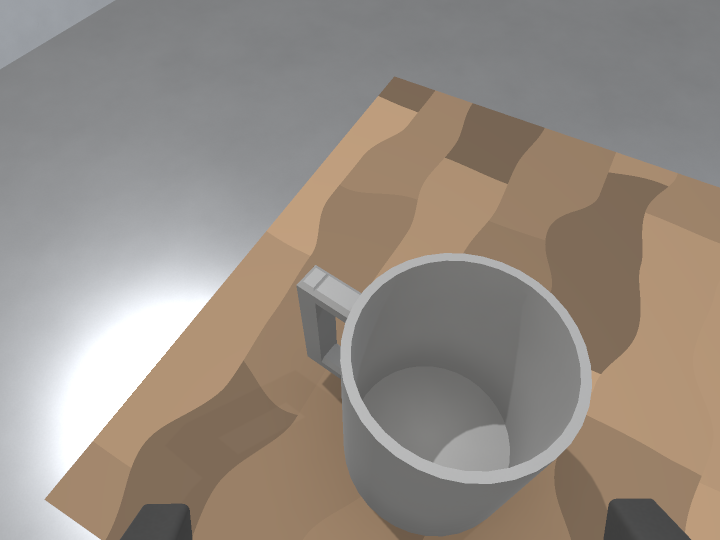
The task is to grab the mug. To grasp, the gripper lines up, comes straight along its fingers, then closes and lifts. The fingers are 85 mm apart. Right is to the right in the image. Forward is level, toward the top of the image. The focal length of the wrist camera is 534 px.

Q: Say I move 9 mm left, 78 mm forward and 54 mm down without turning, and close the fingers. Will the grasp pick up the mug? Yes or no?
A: Yes

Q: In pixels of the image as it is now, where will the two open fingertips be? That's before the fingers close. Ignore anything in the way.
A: [240, 319] and [469, 318]

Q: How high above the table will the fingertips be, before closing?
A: 85 mm

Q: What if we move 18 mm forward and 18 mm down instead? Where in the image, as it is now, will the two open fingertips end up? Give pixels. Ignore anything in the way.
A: [222, 459] and [558, 456]

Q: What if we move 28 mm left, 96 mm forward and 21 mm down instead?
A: [172, 225] and [424, 225]

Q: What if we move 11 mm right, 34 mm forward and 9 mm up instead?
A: [255, 355] and [627, 352]

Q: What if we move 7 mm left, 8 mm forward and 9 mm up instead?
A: [152, 474] and [578, 470]
